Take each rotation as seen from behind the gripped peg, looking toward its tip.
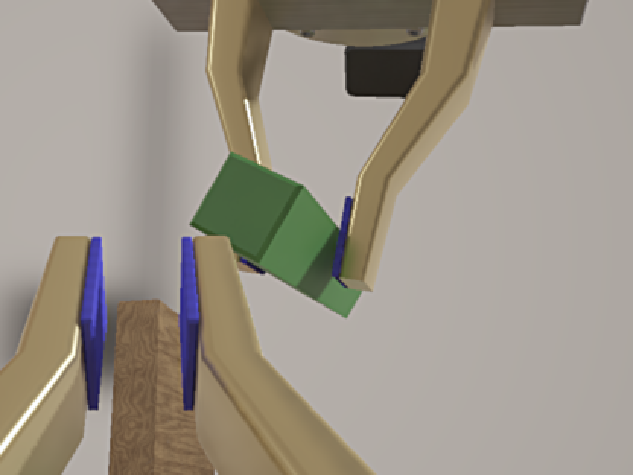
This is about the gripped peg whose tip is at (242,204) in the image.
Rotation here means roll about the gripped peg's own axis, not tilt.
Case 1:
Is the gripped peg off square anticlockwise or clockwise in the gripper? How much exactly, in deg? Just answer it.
20° anticlockwise
